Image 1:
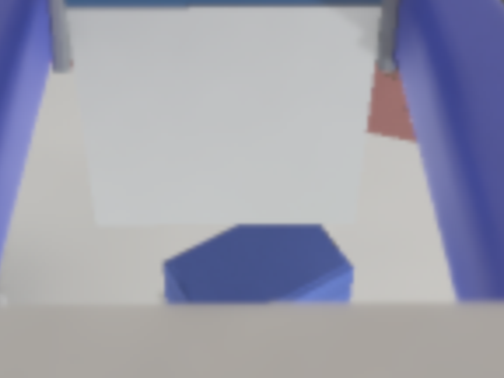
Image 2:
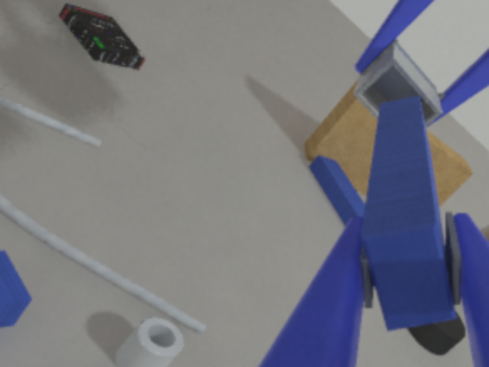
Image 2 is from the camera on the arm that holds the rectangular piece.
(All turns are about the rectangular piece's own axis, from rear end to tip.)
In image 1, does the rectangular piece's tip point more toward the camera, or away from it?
toward
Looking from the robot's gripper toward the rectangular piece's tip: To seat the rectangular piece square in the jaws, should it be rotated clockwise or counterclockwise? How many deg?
10° clockwise
